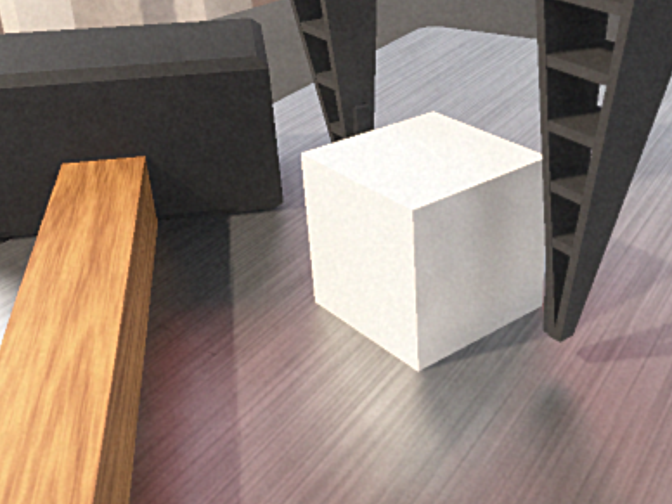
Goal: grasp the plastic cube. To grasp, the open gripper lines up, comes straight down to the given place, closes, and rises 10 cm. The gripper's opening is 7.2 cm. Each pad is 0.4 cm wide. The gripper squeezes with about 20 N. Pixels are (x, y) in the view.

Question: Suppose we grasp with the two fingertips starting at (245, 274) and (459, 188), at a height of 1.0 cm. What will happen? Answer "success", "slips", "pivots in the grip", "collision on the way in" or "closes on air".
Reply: closes on air
